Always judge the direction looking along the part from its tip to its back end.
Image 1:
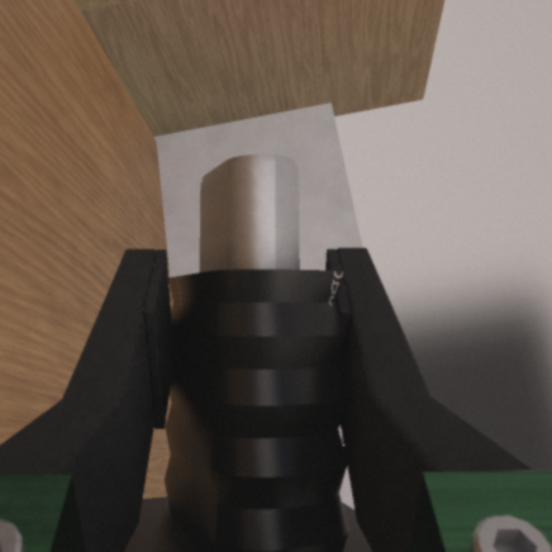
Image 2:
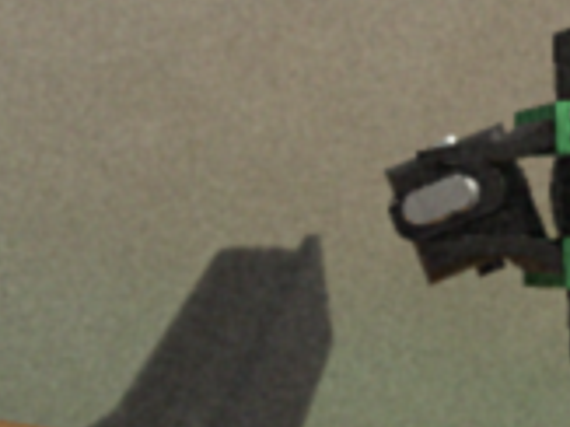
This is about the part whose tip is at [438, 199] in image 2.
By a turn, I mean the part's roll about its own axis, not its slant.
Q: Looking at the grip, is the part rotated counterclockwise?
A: yes
